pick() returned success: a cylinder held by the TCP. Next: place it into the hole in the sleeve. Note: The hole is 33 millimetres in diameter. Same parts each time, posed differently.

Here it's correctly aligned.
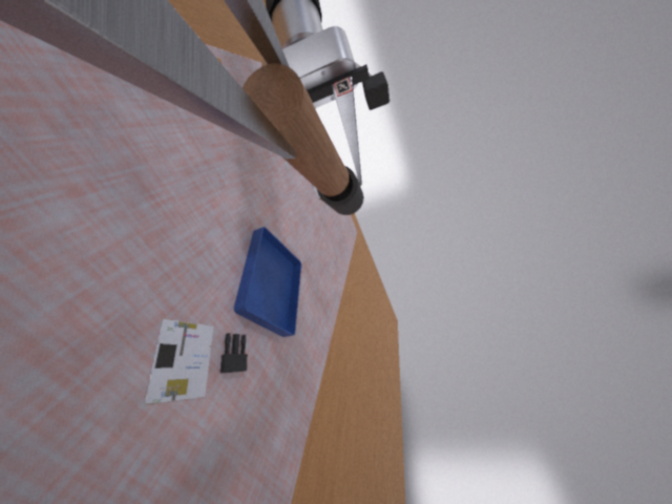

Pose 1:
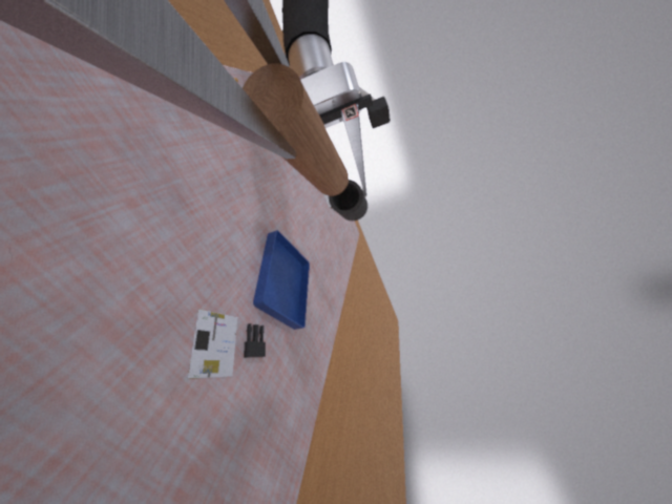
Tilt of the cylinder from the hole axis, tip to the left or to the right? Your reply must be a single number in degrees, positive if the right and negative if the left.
0
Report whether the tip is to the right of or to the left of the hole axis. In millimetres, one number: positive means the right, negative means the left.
0.2
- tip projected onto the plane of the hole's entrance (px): (345, 196)

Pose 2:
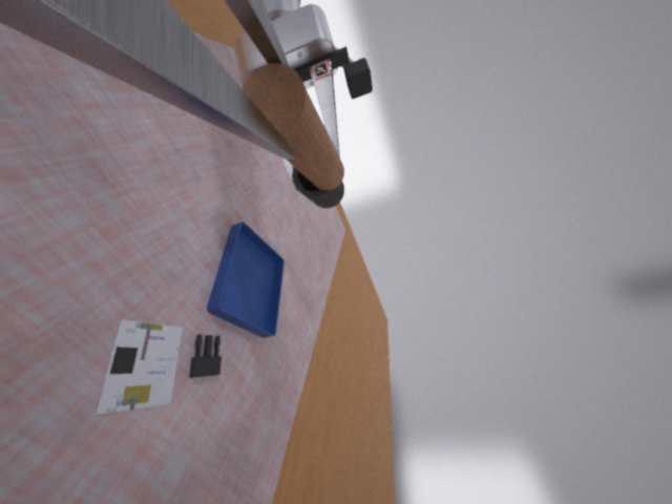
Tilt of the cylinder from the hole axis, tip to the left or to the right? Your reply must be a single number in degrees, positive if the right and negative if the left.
0
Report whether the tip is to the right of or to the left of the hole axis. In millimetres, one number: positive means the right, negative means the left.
13.7
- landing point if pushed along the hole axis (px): (328, 173)

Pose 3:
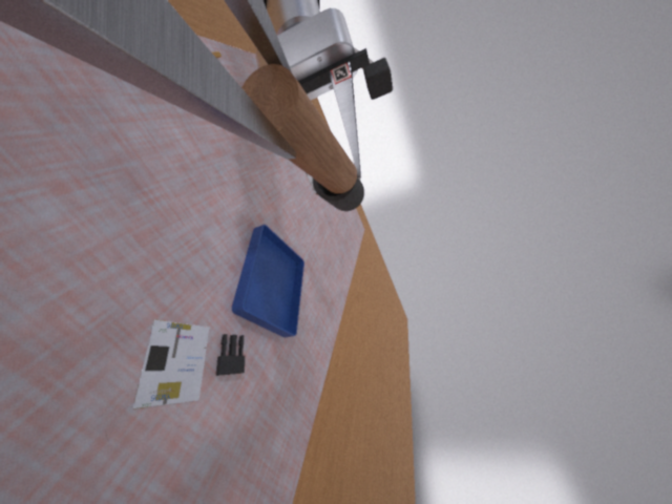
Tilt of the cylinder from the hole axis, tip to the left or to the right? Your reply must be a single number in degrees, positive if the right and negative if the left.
3
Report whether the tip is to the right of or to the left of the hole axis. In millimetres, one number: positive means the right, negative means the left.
7.5
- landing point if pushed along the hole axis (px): (341, 177)

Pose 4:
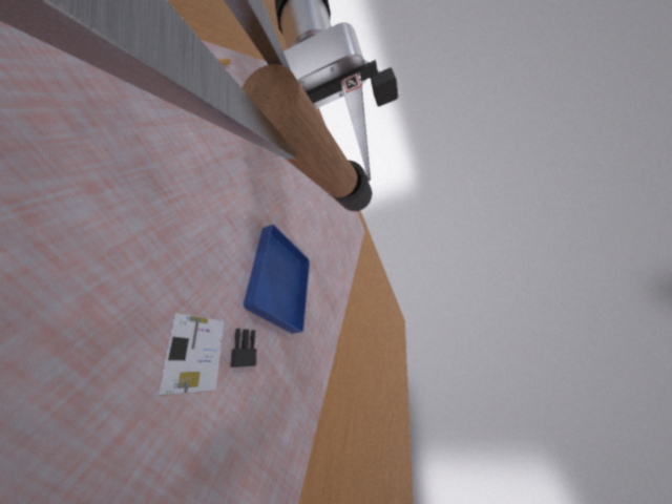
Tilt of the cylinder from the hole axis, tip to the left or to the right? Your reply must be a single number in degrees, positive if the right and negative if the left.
3
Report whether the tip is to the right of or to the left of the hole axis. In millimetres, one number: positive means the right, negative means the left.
-0.2
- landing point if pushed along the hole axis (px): (345, 187)

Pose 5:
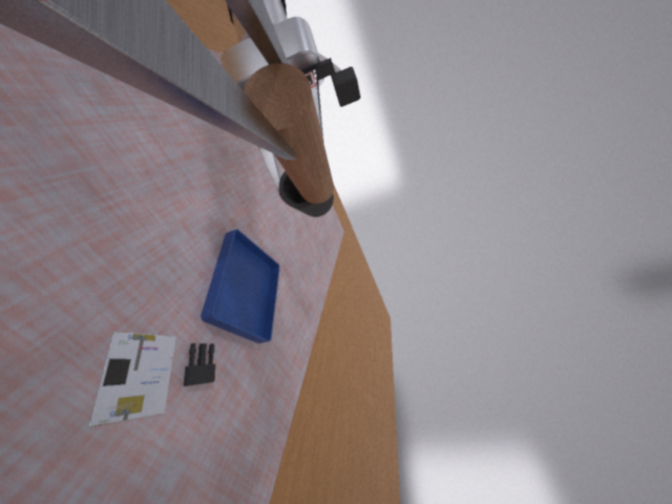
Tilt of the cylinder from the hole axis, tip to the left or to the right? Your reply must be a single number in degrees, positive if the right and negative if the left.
-7
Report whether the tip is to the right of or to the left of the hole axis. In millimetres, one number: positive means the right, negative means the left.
17.5
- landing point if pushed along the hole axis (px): (317, 187)

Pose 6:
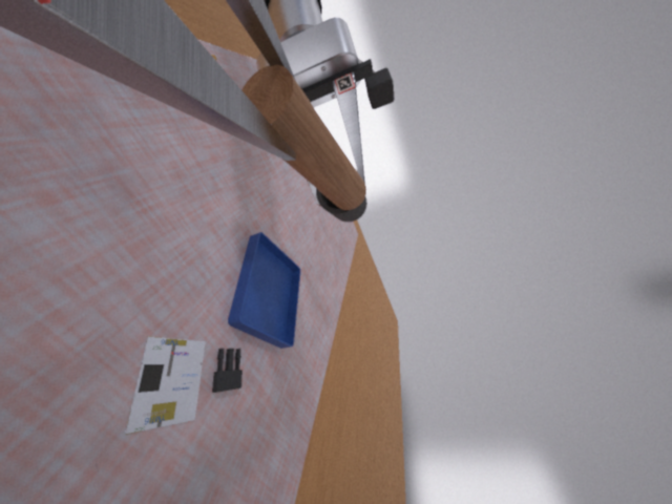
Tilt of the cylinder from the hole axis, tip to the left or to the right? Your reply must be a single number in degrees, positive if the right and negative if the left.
10
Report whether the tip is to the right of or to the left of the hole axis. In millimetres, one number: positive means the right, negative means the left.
11.1
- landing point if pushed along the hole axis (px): (350, 193)

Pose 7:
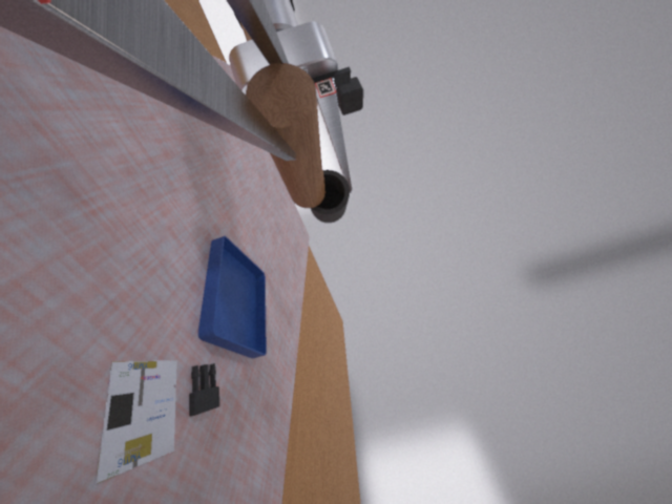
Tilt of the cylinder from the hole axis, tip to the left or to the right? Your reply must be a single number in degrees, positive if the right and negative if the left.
-1
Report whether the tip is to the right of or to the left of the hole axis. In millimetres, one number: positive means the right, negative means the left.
-17.9
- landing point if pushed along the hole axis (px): (307, 192)
